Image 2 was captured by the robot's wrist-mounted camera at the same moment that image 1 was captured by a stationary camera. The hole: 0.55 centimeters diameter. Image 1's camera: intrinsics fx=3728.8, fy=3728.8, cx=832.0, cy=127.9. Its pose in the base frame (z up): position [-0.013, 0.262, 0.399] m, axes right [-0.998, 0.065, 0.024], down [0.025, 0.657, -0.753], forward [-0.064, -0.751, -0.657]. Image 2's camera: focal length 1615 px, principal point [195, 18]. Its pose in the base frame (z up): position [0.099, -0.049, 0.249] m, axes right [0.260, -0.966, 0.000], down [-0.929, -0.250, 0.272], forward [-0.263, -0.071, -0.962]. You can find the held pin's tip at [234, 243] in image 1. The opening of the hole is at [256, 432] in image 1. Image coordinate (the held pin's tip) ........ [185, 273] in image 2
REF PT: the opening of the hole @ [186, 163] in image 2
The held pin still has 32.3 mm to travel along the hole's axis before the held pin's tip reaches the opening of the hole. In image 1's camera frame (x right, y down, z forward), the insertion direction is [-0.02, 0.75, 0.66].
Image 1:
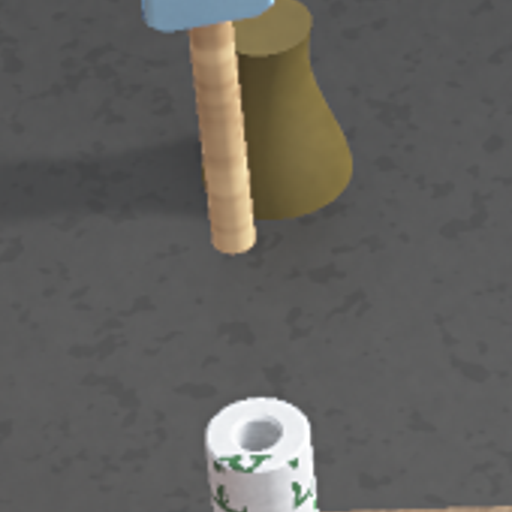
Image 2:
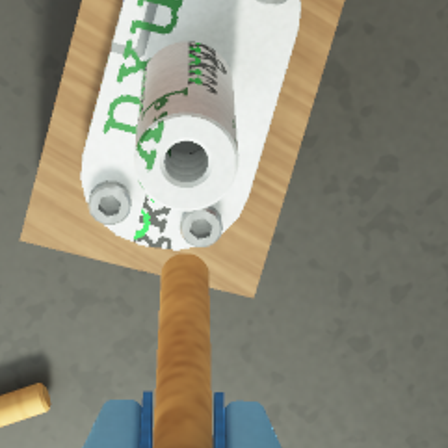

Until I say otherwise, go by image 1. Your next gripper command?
It's lined up and straight, so push it straight in.
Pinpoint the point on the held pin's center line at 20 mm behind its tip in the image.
[220, 115]
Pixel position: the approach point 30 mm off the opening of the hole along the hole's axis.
[237, 256]
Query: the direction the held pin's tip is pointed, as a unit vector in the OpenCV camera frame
[-0.02, 0.75, 0.66]
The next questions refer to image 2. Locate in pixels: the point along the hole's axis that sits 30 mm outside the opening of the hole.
[184, 265]
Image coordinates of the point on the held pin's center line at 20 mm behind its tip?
[183, 365]
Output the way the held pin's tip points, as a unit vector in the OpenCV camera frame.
[0.00, -0.27, 0.96]
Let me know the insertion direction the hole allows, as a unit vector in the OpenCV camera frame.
[0.00, -0.27, 0.96]
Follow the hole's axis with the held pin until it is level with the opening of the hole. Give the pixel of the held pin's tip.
[186, 161]
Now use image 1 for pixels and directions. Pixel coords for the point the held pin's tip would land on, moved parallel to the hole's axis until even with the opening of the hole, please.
[255, 432]
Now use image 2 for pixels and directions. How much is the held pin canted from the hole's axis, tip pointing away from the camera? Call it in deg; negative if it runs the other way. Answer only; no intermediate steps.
0
